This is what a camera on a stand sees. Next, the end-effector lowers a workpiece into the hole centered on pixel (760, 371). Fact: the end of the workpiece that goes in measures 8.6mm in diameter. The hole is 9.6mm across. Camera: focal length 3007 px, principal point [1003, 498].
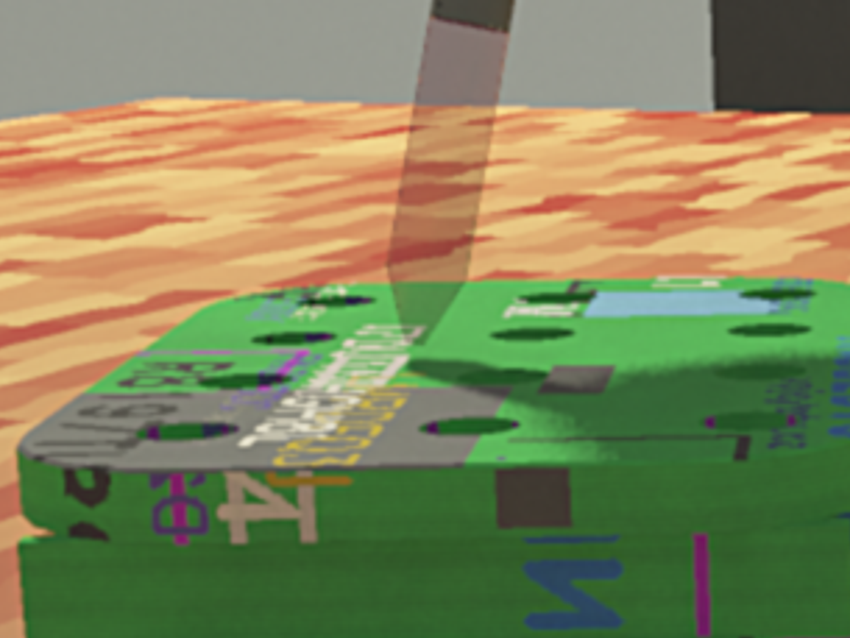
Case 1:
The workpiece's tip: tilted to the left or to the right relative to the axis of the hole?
Left
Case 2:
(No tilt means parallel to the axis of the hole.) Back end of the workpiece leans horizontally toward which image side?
Right
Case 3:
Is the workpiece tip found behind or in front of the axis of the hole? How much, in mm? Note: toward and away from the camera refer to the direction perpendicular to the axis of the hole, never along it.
Behind, 15.9 mm
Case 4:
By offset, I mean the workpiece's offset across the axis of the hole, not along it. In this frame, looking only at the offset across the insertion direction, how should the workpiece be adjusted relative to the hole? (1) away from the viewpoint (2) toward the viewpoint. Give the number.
2
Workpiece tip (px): [414, 343]
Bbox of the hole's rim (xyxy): [713, 363, 806, 380]
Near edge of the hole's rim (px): [763, 380]
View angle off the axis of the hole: 80 degrees
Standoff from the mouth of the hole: 1.6 mm
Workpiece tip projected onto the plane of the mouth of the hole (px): [414, 358]
